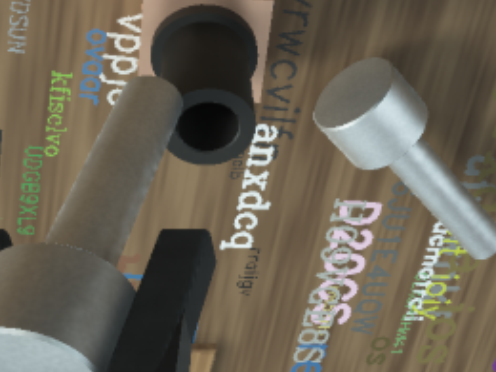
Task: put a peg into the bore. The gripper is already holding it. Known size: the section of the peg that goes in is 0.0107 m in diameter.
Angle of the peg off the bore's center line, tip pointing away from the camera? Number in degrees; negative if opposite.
-5
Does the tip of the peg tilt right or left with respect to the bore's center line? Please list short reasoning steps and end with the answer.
Tip at (152, 99)
50 mm back along its center line: (51, 316)
If it were straight, that would be at (145, 296)
The difference has a component of 96.2 px left
At about 7.85 px/mm, that's 96.2 / 7.85 = 12.3 mm
Its tail end leans asin(12.3 / 50) = 14° that way, so its tip points right
Answer: Right
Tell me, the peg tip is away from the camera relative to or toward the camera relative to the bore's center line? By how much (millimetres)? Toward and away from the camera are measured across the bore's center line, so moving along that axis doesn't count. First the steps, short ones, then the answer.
Tip at (152, 99), bore at (208, 127)
Gap along the axis ≈ 1.5 mm
Pushed straight in, it lands at (152, 95)
Its miss has a component of 33.9 px toward the camera
Scale that way ≈ 4.56 px/mm
Offset = 33.9 / 4.56 = 7.4 mm
Answer: Toward, 7.4 mm
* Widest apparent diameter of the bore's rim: 61 px
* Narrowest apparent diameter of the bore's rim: 48 px
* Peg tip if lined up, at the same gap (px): (208, 132)
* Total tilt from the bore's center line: 15 deg
